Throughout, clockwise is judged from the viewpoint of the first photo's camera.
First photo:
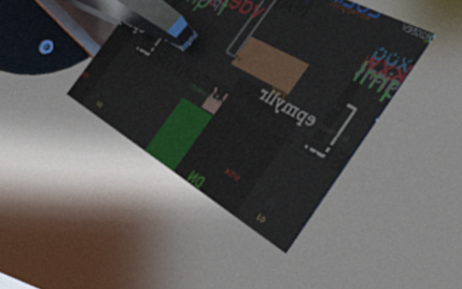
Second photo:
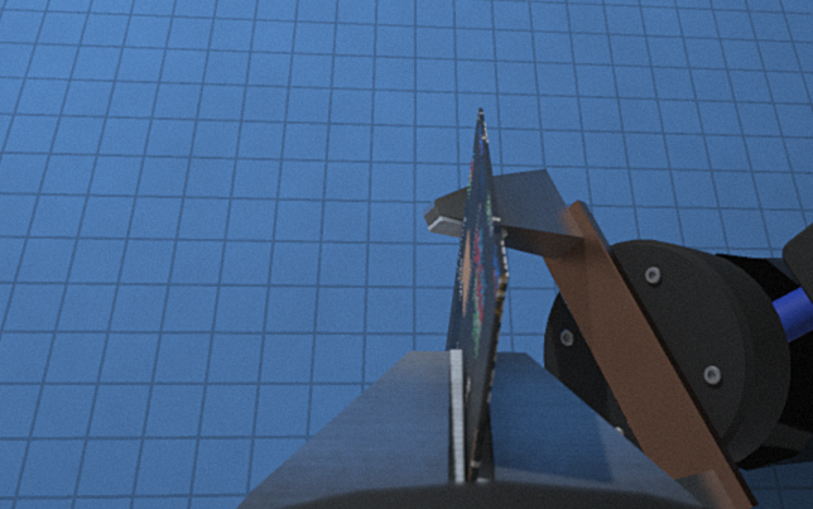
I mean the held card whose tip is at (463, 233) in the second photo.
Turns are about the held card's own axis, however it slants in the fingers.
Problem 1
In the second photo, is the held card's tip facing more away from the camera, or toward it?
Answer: away
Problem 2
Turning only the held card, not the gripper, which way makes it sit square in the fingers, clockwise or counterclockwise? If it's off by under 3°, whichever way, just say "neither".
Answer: clockwise
